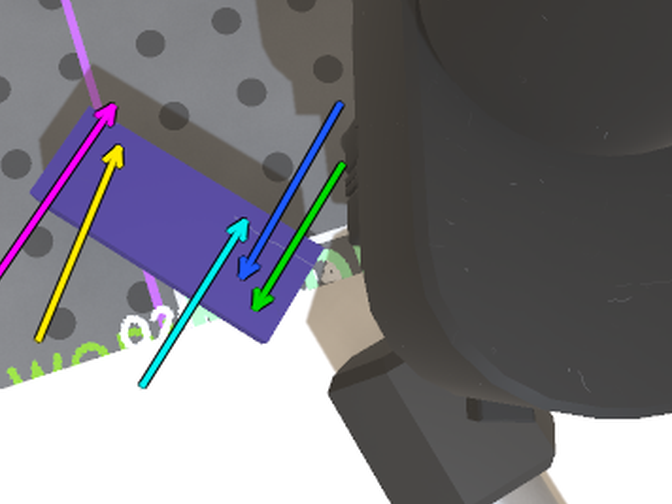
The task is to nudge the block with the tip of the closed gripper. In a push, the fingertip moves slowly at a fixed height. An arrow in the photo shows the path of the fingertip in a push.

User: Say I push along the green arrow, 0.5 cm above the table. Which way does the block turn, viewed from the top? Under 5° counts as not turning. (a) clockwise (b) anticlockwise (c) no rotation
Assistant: a
